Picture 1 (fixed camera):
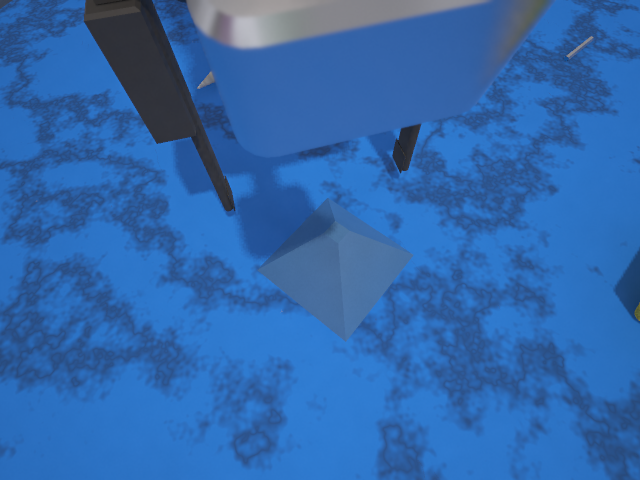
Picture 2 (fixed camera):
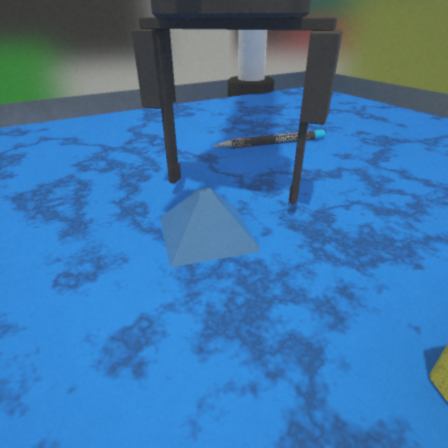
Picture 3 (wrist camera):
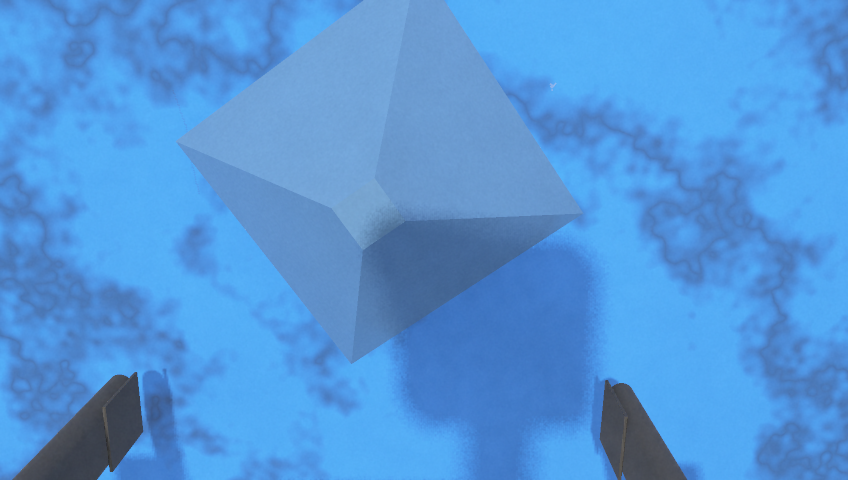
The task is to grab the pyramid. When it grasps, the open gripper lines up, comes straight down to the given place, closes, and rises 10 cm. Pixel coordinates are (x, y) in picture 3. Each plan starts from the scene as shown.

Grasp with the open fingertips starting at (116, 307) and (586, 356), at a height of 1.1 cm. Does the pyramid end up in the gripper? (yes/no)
no

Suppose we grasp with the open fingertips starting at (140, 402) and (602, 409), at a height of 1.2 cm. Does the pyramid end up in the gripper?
No.

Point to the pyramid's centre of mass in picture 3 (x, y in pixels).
(378, 186)
